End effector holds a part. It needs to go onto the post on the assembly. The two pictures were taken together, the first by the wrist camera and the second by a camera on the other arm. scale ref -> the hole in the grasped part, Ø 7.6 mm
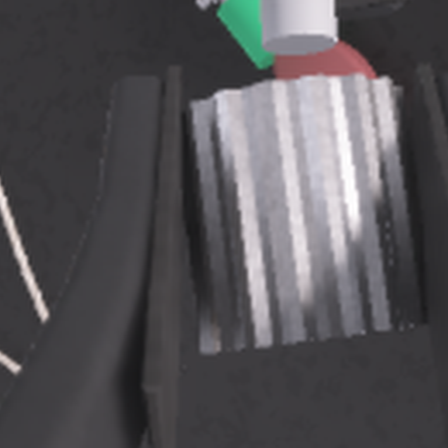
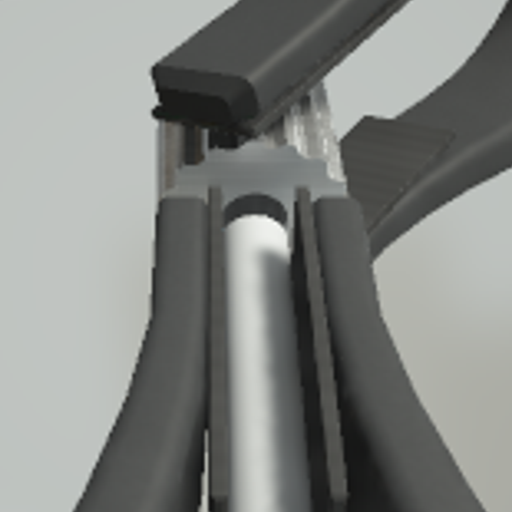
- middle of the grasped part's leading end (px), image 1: (288, 106)
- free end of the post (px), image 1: (299, 44)
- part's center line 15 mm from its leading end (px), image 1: (308, 260)
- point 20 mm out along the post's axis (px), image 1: (313, 248)
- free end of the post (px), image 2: (253, 242)
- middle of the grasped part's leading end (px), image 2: (254, 219)
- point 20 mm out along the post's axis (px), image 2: (247, 142)
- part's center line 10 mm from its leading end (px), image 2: (249, 165)
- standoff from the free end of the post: 6.1 mm
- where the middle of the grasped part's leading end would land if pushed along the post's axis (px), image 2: (256, 252)
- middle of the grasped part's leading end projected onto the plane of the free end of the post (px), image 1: (284, 45)
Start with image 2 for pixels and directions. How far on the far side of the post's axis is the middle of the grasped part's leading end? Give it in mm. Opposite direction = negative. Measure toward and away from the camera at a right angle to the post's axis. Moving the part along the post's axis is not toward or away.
+1.5
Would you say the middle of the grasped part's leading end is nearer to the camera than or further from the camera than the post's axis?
further
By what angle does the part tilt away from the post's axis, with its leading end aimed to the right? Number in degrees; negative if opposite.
+1
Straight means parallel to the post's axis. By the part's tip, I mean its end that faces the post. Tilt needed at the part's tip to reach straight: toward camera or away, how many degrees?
Toward, 4°
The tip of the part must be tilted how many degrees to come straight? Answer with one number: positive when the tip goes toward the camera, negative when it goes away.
+4°
